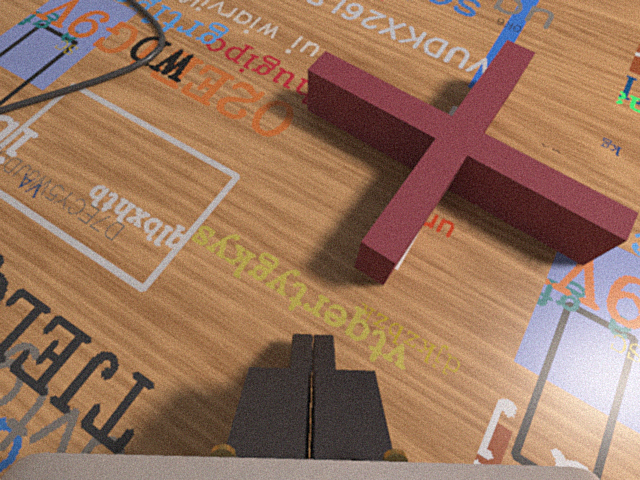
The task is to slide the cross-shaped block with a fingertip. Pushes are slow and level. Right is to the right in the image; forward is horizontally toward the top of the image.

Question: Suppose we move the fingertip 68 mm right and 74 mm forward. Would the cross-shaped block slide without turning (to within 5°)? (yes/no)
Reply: no
